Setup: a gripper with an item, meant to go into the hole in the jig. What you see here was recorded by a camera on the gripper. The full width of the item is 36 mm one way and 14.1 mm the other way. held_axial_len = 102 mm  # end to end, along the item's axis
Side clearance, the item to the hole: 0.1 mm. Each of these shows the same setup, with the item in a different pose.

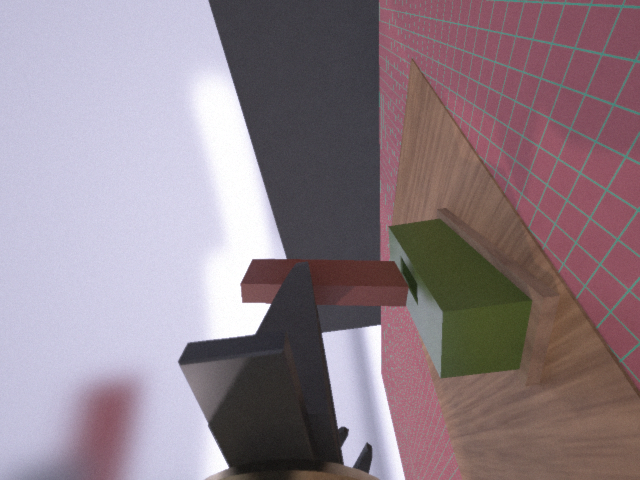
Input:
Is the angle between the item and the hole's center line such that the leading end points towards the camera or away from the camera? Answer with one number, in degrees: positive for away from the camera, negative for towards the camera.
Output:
5
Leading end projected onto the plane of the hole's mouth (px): [409, 280]
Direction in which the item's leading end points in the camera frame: [1.00, 0.02, -0.01]

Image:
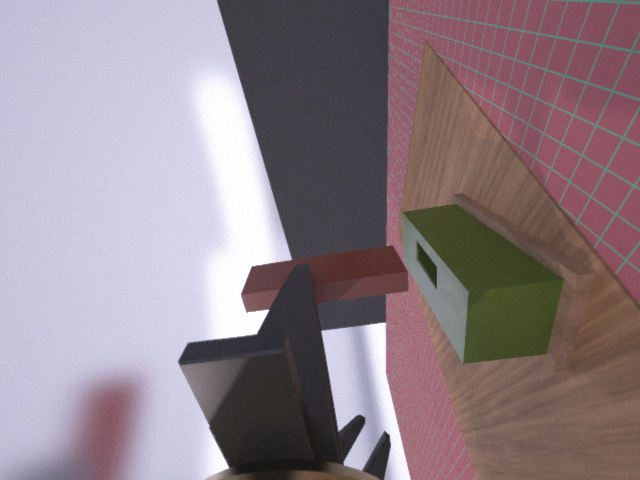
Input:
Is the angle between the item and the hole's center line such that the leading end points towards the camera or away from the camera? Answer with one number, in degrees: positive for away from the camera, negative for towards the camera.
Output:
0
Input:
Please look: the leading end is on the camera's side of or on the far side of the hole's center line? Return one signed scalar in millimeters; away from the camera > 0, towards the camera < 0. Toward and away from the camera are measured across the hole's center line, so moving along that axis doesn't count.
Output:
0.0
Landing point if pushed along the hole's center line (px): [425, 263]
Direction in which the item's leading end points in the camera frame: [0.99, -0.15, -0.07]

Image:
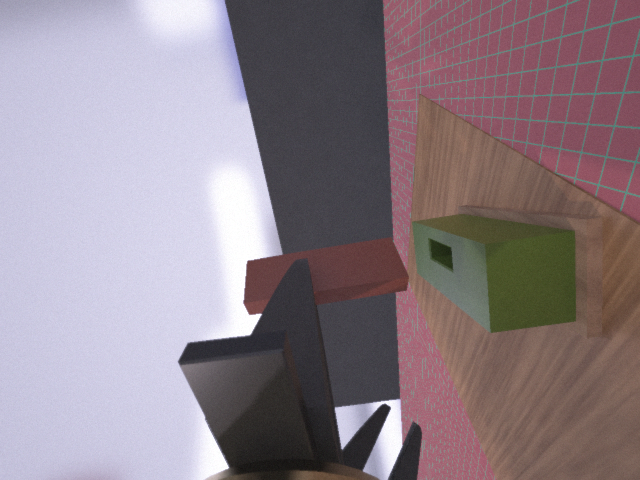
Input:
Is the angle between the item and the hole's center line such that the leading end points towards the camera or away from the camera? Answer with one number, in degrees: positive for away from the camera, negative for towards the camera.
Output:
2
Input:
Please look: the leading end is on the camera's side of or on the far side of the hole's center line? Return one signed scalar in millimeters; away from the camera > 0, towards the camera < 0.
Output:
-2.3
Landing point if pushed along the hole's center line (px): [441, 256]
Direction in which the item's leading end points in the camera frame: [0.99, -0.16, -0.01]

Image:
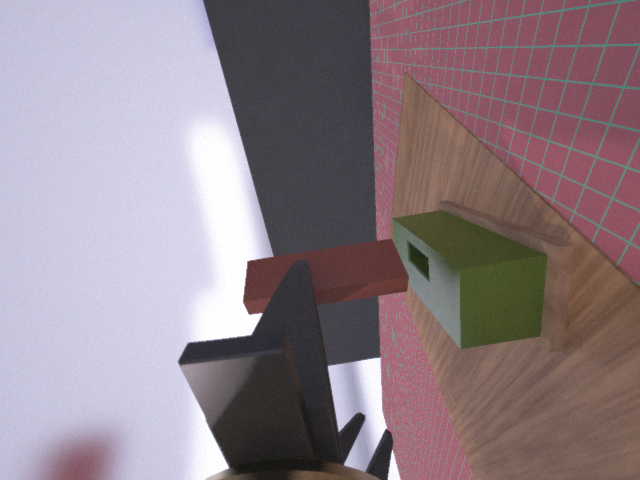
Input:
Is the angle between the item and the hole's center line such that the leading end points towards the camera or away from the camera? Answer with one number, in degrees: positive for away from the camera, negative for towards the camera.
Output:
0
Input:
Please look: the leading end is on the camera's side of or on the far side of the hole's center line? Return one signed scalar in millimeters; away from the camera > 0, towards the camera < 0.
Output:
-2.5
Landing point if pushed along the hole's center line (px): [418, 260]
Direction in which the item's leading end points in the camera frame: [0.99, -0.15, -0.02]

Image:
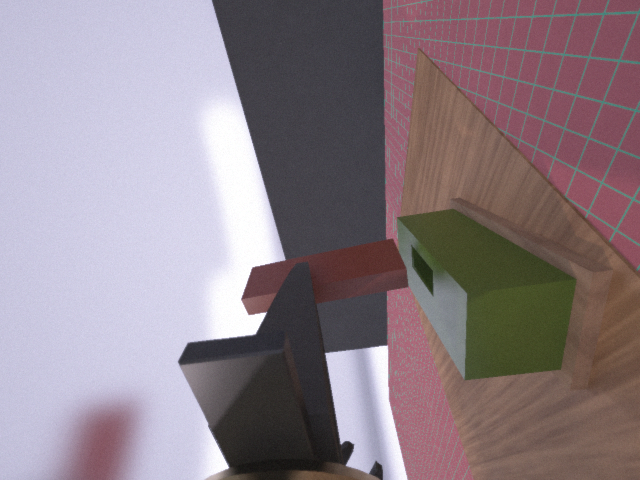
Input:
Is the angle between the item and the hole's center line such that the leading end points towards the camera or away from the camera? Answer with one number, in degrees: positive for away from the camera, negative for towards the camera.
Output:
-4
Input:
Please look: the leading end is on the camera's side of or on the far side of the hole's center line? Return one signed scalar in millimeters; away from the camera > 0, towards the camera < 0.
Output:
12.0
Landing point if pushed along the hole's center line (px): [414, 259]
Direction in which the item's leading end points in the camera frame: [0.97, -0.20, -0.13]

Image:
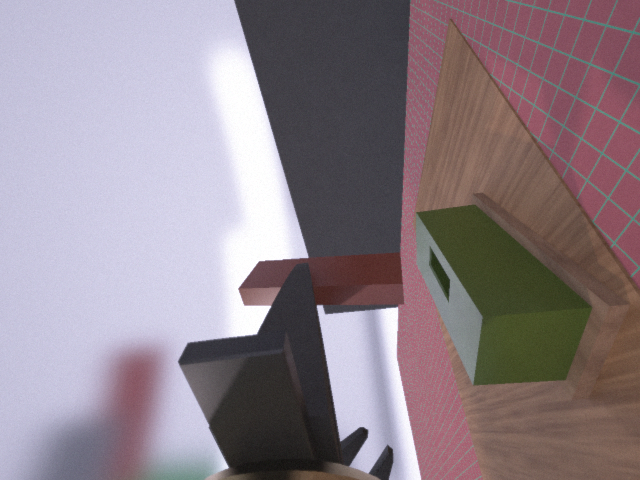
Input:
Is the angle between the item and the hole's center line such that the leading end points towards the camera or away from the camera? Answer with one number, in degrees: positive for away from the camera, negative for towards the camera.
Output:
-8
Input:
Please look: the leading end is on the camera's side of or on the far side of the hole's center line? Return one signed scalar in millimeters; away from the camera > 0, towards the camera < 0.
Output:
-3.1
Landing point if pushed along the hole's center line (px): [440, 272]
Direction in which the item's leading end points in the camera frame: [0.96, -0.07, -0.28]

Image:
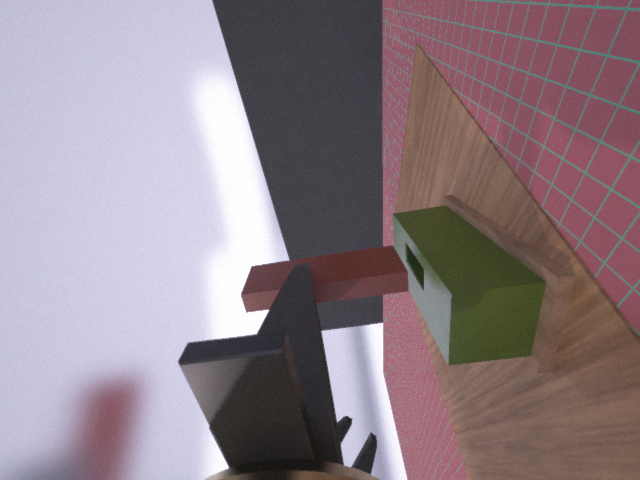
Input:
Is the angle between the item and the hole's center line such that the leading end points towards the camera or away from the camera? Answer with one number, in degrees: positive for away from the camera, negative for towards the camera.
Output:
0
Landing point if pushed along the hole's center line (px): [413, 264]
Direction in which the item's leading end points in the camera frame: [0.99, -0.15, -0.07]

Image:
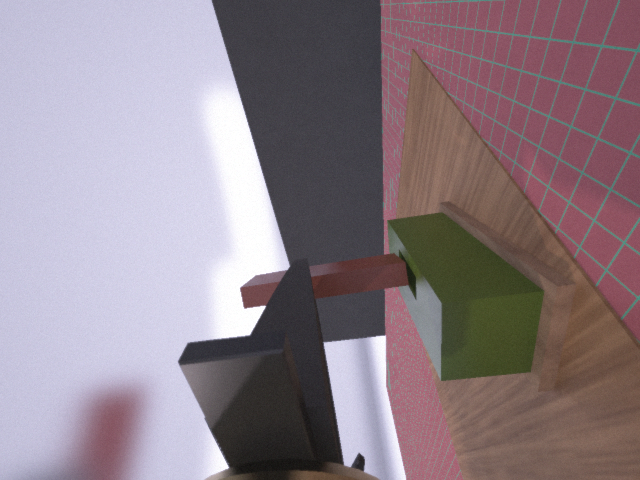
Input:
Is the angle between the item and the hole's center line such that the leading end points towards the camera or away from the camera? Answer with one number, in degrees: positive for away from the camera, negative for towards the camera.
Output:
-2
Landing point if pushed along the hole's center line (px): [403, 267]
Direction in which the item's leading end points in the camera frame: [0.98, -0.16, -0.11]
